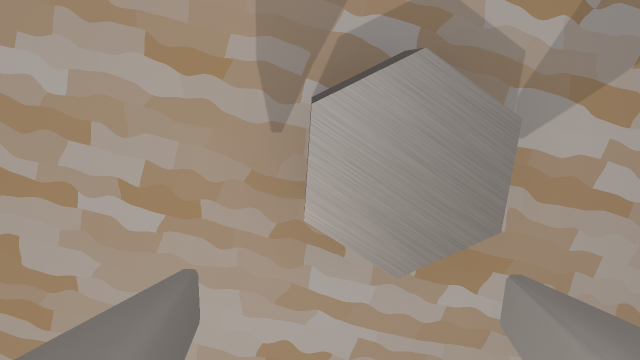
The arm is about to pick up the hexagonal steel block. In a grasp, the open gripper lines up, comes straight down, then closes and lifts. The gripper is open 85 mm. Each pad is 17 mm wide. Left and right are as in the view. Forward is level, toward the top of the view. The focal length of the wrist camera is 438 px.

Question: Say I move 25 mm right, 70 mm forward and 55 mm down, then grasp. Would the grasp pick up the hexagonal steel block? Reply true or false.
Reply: false

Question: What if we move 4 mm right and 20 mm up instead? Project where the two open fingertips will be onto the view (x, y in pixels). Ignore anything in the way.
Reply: [196, 340] and [557, 344]
